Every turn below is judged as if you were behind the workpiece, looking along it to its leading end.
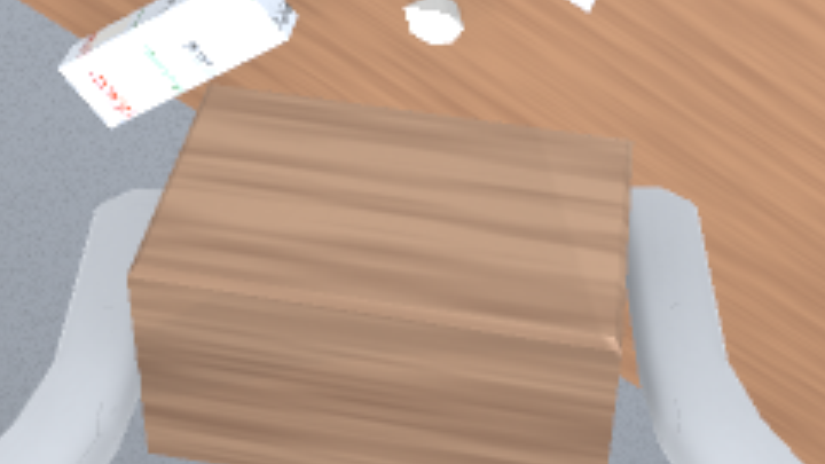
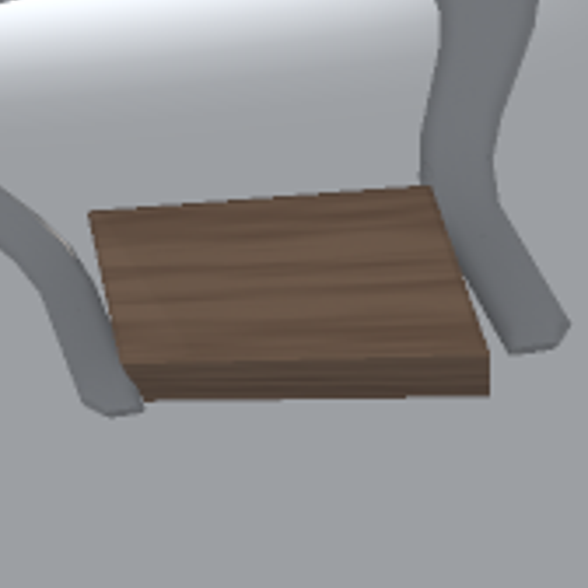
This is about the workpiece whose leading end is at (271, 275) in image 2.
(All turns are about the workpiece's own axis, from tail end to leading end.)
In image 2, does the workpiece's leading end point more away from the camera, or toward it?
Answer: toward
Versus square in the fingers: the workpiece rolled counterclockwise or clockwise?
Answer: counterclockwise
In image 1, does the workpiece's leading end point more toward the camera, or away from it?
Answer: toward
